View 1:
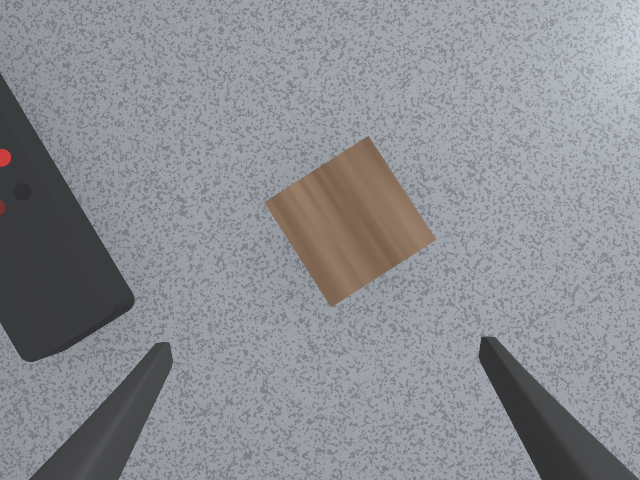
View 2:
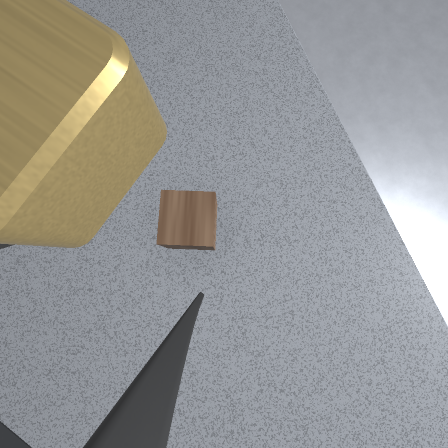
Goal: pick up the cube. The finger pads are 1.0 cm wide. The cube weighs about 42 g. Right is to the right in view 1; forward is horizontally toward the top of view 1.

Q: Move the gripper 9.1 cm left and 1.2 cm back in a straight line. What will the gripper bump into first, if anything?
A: Nothing
